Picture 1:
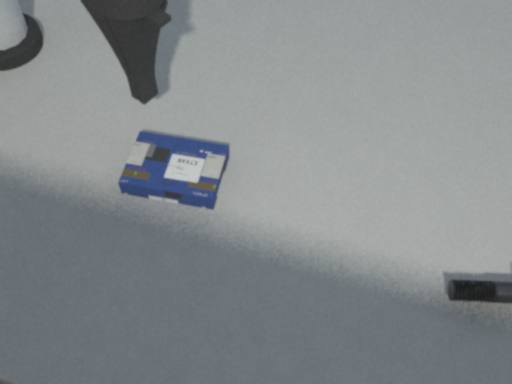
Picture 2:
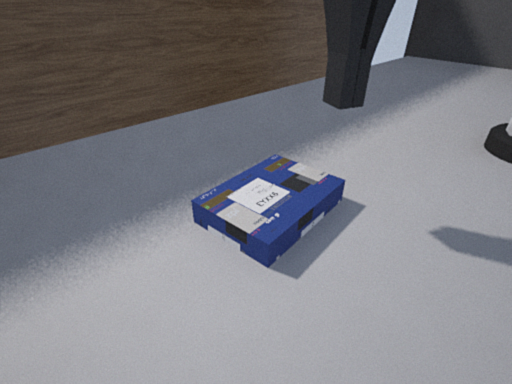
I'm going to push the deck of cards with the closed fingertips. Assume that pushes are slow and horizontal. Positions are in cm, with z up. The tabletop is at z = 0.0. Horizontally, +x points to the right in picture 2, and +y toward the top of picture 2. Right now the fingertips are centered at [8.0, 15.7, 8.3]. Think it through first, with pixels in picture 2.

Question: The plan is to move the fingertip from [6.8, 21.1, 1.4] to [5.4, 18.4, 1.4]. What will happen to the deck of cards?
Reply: Center of mass: [272, 200]
Path: [303, 160] to [290, 175]
Looking along the push, its line passes 0.1 cm left of the center of mass.
That leaves almost no lever to turn it.
Answer: It slides along with almost no turn.
